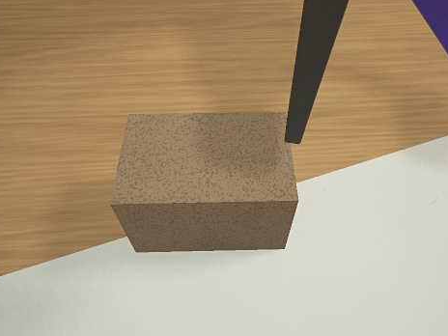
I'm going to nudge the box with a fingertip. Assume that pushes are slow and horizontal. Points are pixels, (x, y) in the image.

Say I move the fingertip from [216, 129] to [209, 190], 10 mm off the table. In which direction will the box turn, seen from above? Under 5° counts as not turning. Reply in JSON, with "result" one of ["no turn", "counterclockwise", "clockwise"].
{"result": "no turn"}
